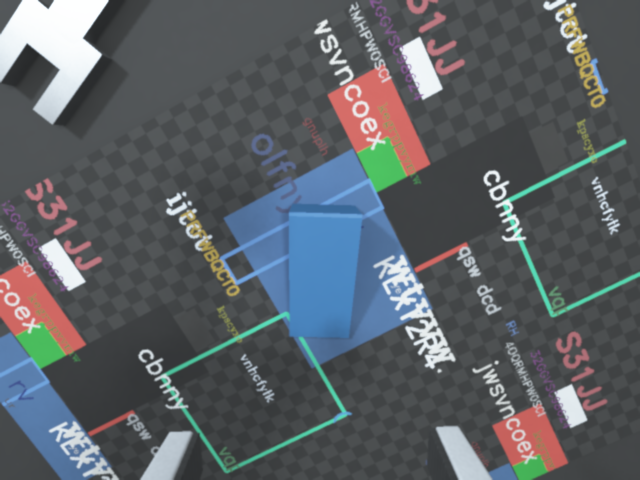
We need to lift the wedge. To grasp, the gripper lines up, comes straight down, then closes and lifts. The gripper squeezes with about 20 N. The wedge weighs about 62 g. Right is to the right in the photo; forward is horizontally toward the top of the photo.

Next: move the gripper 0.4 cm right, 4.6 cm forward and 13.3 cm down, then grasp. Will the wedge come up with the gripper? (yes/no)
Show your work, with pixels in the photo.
Open fingertips: (266, 209) and (373, 208)
Their height above the table: 2.3 cm
Way in: clear.
The fingers overlap it by 1.5 cm from their tips.
Width at the pads: 3.8 cm
Once gripped, the pads press on it head-on.
Weight: about 62 g
Center of mass: (322, 258), 3.0 cm horizontally from the middle of where it's gripped
The pads can hold that.
Answer: yes

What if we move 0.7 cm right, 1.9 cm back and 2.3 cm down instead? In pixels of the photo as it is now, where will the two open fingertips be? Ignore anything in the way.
(243, 451) and (425, 447)

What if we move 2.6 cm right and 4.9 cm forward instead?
(298, 273) and (544, 270)

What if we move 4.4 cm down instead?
(232, 366) and (395, 363)

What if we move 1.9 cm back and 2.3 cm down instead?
(223, 450) and (405, 446)
